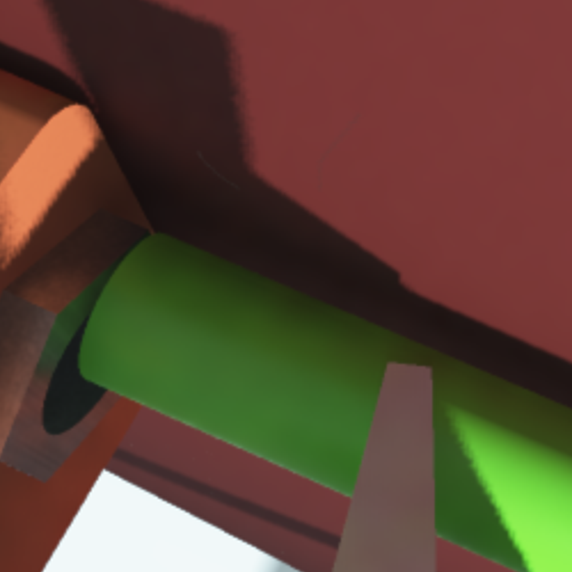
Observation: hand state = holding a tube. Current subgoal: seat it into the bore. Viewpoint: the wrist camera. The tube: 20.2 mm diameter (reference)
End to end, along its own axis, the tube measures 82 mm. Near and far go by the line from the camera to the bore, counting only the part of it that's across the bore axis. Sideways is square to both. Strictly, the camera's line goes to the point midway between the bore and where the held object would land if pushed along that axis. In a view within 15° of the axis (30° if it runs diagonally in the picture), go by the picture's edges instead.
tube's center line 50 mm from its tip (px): [486, 462]
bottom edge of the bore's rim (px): [52, 435]
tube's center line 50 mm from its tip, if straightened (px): [484, 468]

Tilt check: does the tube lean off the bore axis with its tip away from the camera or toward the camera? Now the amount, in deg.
toward, 1°
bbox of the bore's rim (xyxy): [42, 281, 144, 435]
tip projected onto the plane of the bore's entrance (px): [125, 304]
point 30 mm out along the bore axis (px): [310, 456]

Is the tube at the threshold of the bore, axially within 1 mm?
yes
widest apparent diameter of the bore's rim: 175 px
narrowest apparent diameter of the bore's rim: 58 px

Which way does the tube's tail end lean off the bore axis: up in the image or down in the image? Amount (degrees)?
up, 1°

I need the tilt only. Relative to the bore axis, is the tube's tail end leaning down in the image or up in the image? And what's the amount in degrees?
up, 1°
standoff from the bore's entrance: 0 mm
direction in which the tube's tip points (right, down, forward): [-0.92, -0.38, 0.08]
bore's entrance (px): [96, 356]
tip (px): [127, 305]
